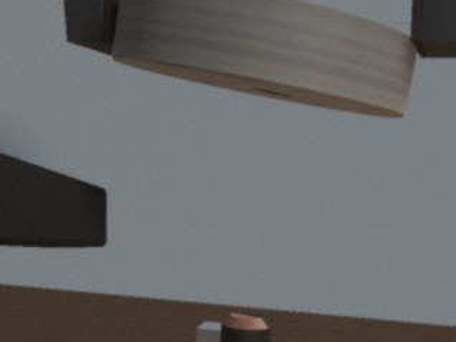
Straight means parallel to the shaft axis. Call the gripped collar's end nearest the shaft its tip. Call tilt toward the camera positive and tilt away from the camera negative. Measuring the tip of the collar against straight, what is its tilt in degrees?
-2.2°

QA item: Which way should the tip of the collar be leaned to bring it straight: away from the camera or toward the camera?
The tip should be leaned 2.2° toward the camera.

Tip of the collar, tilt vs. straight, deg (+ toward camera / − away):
-2.2°

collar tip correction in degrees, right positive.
6.4

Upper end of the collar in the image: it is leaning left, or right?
right
